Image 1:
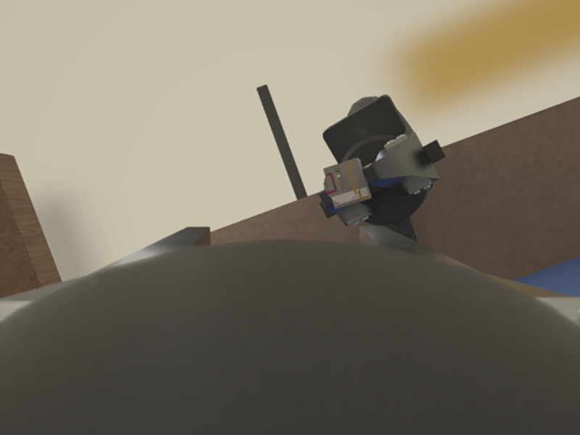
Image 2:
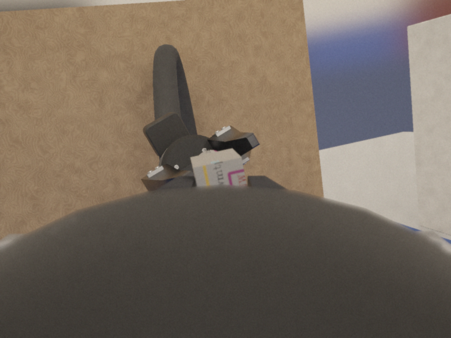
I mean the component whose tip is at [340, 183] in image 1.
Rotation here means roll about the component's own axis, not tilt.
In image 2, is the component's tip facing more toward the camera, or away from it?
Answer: Away
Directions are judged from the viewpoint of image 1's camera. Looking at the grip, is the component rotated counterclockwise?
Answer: No
